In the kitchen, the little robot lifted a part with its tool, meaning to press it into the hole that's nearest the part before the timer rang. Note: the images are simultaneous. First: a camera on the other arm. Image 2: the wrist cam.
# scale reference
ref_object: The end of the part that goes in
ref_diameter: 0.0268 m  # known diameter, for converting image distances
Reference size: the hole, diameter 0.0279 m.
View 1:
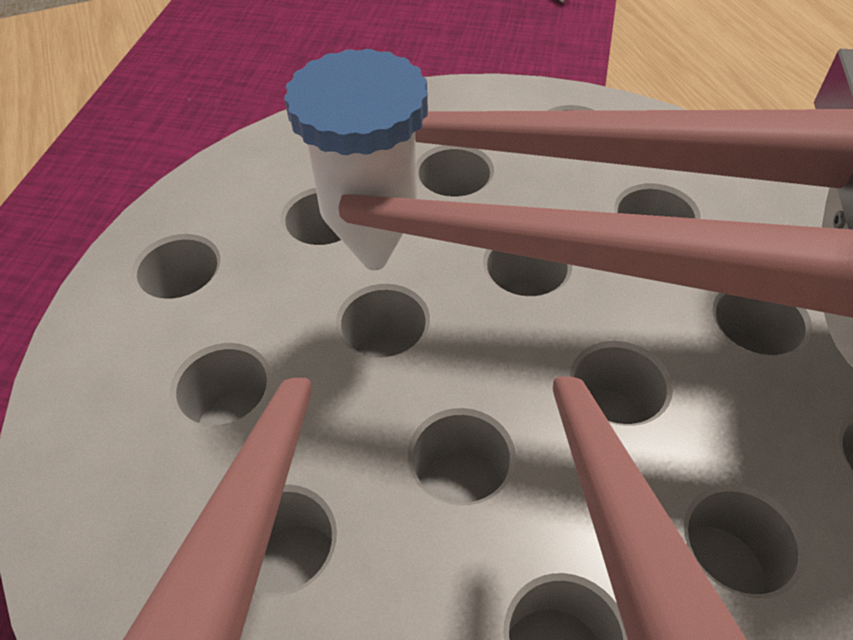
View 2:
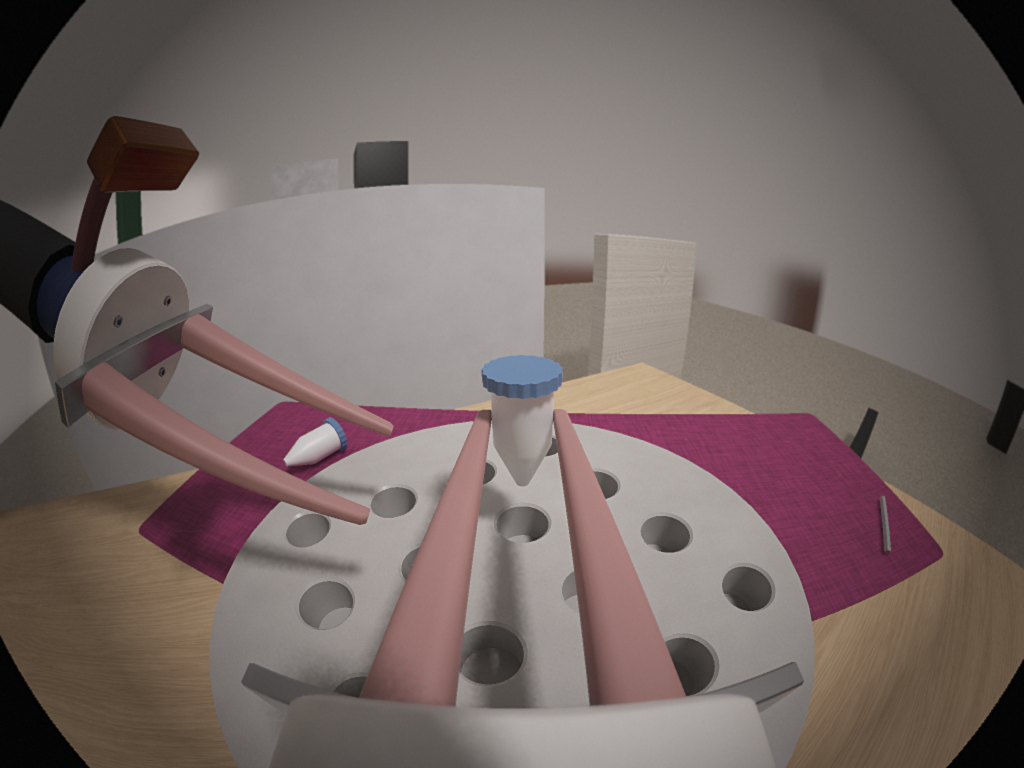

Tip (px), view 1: (375, 262)
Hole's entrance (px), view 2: (522, 521)
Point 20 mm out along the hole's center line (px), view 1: (378, 279)

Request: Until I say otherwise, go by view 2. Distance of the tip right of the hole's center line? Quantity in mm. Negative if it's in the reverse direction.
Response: 0.0
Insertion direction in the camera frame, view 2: [0.01, 0.92, 0.40]
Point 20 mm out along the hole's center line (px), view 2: (522, 494)
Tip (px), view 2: (522, 482)
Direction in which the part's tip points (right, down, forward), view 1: [0.02, 0.61, 0.79]
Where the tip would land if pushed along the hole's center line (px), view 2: (522, 521)
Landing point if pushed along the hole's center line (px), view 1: (381, 319)
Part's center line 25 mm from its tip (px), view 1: (368, 199)
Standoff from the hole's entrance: 27.5 mm
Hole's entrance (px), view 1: (383, 319)
